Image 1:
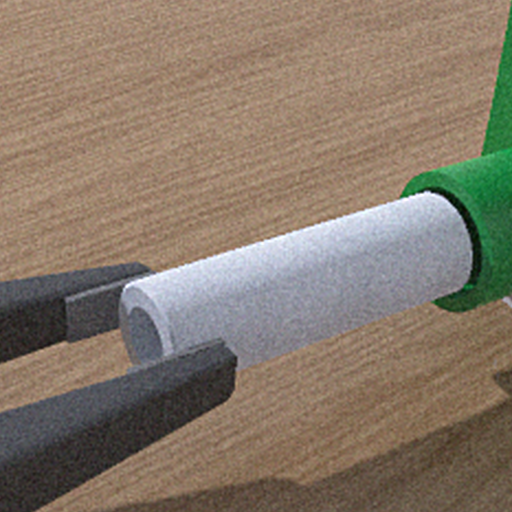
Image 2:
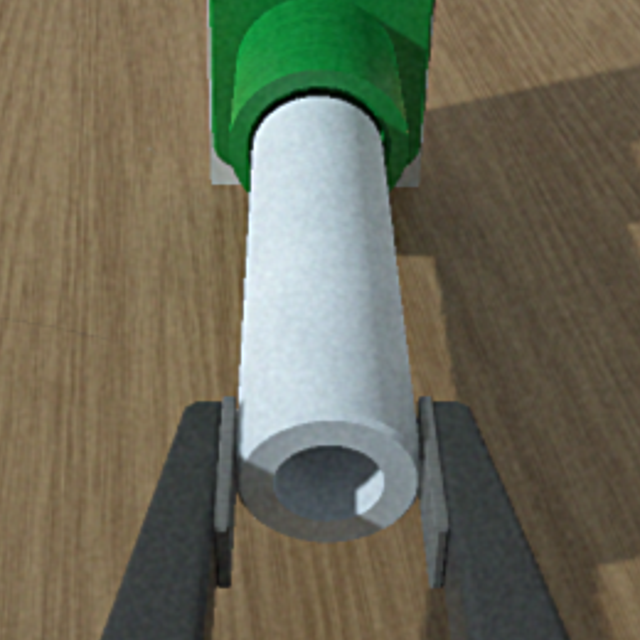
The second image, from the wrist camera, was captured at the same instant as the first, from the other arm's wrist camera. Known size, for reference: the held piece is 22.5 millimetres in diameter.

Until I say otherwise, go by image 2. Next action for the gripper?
It's lined up and straight, so slide it straight in.
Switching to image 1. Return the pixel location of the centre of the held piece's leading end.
[436, 243]
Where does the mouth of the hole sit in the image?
[442, 242]
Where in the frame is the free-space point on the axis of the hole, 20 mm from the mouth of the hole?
[371, 266]
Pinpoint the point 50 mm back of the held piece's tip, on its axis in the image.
[244, 307]
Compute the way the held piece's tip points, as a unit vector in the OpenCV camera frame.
[0.87, -0.29, 0.40]
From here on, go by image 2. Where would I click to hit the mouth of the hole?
[319, 149]
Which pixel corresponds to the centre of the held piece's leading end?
[317, 152]
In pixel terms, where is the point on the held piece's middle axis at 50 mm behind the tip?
[324, 353]
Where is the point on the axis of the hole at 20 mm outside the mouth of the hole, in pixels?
[321, 216]
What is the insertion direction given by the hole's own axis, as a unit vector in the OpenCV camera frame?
[0.00, -0.52, 0.86]
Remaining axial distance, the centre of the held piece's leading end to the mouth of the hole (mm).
1.6 mm
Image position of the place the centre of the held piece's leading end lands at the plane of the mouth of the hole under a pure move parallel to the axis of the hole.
[317, 148]
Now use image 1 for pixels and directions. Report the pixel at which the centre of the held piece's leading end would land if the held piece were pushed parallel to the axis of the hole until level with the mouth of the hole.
[442, 241]
